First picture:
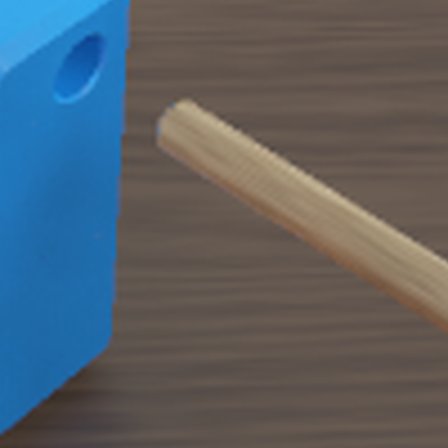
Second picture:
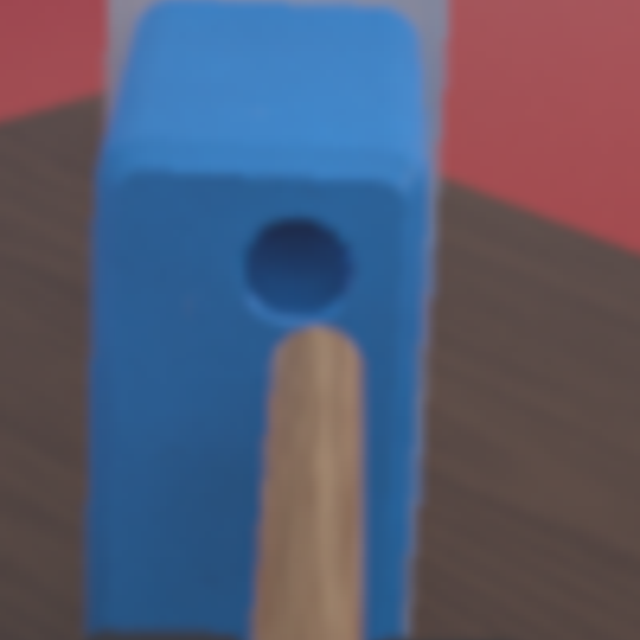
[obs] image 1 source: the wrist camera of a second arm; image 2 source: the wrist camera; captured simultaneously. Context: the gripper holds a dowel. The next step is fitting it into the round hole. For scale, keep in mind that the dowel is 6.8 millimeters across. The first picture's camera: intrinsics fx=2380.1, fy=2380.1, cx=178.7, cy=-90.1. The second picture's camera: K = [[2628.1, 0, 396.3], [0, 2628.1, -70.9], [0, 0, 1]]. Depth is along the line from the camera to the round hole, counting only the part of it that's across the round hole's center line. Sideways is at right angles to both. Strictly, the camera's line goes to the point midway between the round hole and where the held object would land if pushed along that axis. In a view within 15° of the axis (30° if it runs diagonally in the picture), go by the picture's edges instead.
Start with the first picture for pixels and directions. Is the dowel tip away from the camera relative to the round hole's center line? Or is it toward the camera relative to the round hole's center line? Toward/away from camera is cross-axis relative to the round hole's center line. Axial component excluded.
away

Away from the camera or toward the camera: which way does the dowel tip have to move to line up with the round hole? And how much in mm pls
2.5 mm toward
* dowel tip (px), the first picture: (168, 121)
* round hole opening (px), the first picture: (81, 69)
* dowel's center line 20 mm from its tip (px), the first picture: (296, 201)
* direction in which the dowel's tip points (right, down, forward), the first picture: [-0.76, -0.43, 0.49]
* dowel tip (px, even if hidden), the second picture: (316, 361)
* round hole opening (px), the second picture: (297, 271)
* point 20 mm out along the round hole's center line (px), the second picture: (291, 381)
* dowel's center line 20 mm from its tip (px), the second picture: (312, 487)
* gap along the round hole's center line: 12.9 mm
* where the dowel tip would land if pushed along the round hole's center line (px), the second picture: (319, 292)
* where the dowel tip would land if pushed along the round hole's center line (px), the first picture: (91, 72)
